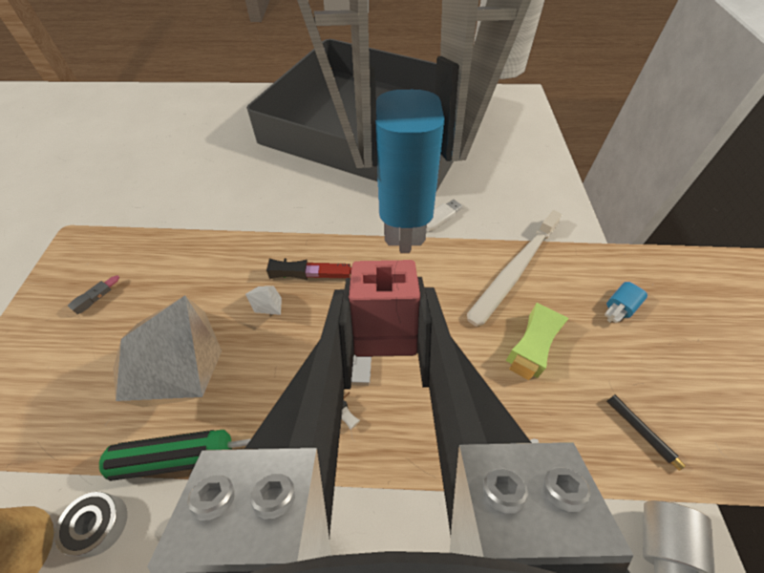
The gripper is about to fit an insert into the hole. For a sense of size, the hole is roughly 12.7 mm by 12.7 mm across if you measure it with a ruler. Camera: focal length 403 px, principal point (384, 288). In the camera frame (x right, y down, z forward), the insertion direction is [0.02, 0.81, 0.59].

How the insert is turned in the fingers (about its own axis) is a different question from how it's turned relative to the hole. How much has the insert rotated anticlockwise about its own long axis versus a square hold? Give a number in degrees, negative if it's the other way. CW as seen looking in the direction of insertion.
-9
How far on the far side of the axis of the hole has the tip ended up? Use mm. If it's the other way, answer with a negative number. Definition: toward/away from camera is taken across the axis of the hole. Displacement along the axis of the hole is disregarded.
0.5
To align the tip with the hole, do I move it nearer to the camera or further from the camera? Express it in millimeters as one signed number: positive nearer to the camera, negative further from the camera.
0.5
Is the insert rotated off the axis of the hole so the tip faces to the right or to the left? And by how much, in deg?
left, 1°
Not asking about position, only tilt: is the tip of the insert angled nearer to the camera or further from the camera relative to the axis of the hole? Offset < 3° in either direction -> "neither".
further
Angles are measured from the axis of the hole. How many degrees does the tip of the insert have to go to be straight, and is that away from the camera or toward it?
11°, toward the camera
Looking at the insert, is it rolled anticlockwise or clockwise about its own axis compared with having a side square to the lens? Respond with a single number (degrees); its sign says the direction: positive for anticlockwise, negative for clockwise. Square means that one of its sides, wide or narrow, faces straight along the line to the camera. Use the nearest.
3
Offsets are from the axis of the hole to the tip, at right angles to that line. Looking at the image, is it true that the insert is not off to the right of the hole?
No
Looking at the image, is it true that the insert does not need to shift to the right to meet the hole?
Yes
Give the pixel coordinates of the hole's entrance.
(384, 277)
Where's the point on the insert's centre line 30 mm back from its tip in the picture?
(407, 139)
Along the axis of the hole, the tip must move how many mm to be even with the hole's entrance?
11.3 mm
